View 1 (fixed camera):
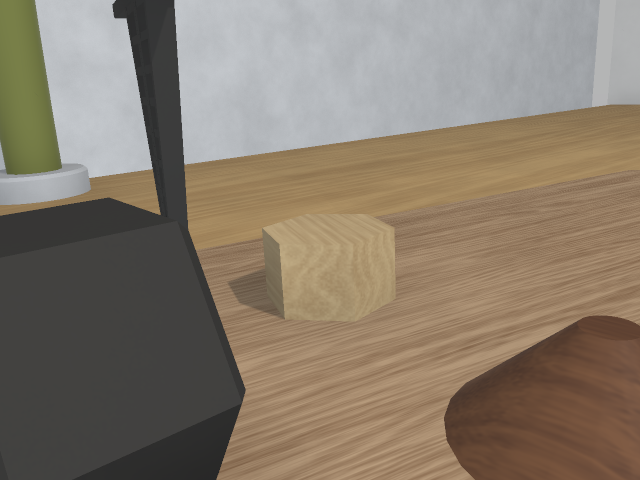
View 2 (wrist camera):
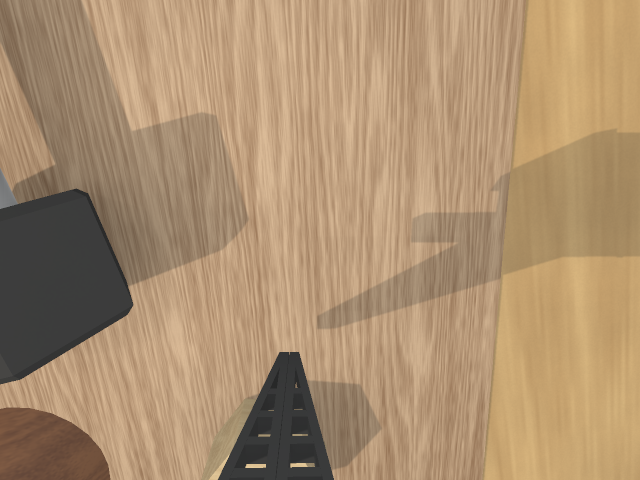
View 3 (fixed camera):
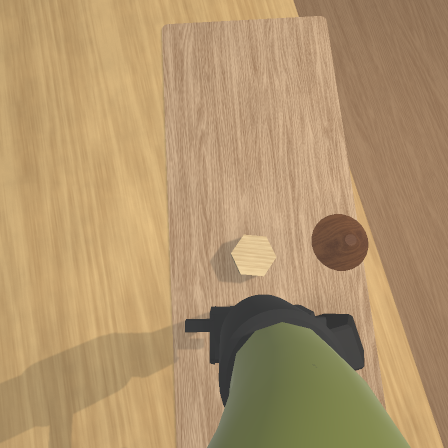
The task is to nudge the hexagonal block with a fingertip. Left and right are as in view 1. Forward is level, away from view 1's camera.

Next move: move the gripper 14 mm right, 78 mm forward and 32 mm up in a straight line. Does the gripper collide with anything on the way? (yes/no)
no
